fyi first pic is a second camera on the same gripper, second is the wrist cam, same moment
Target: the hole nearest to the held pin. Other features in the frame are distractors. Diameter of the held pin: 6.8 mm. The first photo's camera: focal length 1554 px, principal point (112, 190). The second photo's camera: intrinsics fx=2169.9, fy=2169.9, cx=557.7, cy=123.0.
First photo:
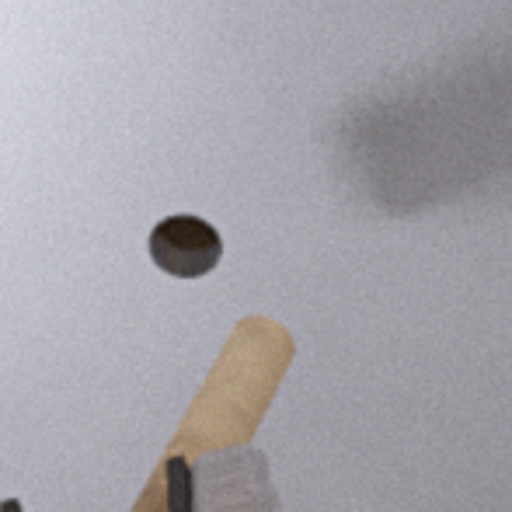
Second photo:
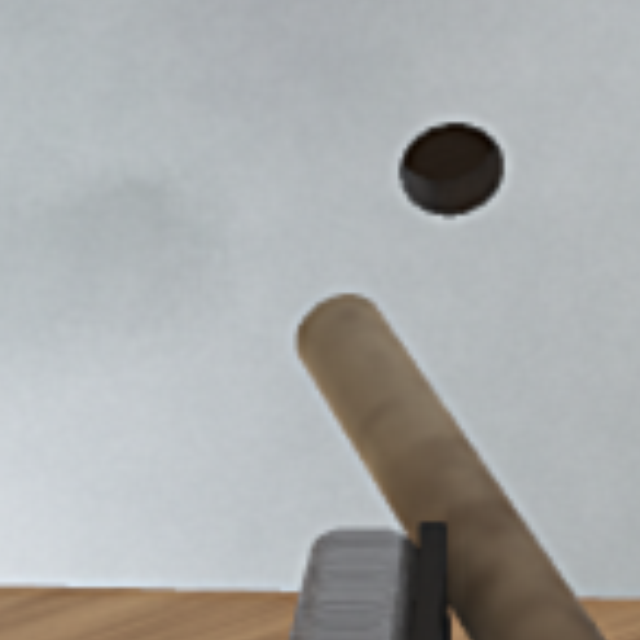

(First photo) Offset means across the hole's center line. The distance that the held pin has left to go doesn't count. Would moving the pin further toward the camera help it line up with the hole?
No
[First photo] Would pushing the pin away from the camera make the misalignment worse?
No
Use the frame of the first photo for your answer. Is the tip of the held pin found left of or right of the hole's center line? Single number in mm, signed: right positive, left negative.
10.2
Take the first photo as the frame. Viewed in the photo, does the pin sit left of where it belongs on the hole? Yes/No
No
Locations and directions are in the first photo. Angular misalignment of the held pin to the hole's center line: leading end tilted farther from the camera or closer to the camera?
closer
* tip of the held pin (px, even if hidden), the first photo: (265, 339)
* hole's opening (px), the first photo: (185, 246)
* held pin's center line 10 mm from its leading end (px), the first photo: (233, 398)
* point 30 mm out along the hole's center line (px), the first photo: (155, 399)
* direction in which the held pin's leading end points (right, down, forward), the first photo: [0.39, -0.51, 0.77]
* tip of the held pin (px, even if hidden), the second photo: (337, 330)
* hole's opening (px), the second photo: (452, 169)
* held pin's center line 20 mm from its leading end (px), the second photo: (435, 482)
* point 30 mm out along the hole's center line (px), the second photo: (499, 368)
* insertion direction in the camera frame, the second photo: [-0.16, -0.45, 0.88]
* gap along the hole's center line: 22.9 mm
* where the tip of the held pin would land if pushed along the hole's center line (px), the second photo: (318, 182)
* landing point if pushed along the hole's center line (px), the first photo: (276, 227)
